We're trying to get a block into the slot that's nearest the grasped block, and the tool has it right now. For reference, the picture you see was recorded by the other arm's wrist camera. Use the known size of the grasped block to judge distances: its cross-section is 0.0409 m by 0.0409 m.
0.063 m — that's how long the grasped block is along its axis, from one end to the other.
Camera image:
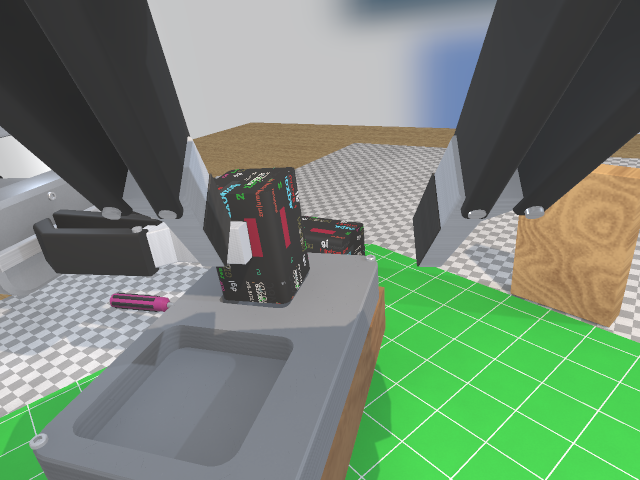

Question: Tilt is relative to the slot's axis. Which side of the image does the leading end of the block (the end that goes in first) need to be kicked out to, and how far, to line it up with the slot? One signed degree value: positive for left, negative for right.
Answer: 2°

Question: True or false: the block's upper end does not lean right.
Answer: true

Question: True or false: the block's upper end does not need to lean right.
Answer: false

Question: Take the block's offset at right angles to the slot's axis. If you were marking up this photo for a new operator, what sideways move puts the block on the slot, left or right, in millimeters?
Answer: Left, 2 mm

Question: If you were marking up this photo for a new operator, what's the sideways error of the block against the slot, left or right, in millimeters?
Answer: Right, 2 mm

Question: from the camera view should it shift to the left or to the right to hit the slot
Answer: to the left
